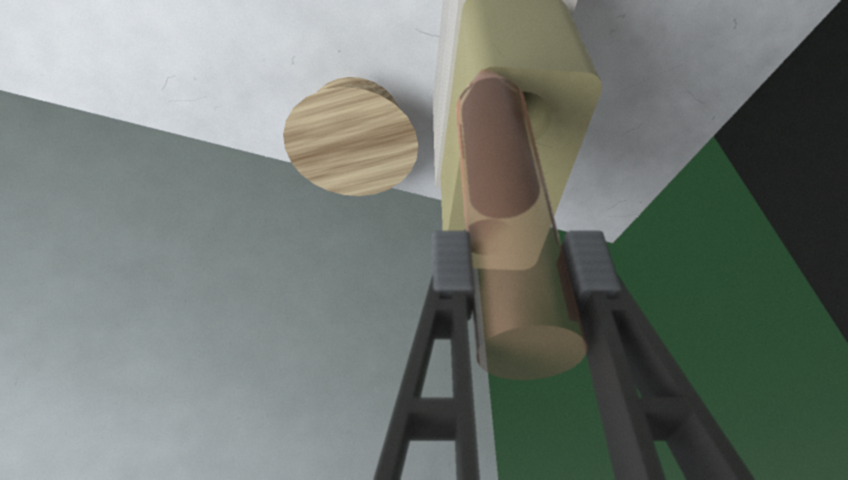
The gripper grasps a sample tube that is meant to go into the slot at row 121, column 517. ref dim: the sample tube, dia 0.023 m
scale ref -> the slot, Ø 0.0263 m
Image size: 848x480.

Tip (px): [485, 76]
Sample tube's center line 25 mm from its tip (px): [491, 116]
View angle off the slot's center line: 36°
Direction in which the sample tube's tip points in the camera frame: [0.00, -0.74, 0.67]
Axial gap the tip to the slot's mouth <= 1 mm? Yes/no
Yes
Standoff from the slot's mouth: 0.2 mm
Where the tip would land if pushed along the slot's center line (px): [485, 76]
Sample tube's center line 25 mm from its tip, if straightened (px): [491, 116]
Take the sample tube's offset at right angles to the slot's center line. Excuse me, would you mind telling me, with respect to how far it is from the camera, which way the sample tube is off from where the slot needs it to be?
Too near the camera
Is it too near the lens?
Yes
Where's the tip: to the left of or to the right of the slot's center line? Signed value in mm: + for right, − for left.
-8.4
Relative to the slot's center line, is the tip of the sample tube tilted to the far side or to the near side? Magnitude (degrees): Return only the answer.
0°
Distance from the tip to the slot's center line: 24.2 mm
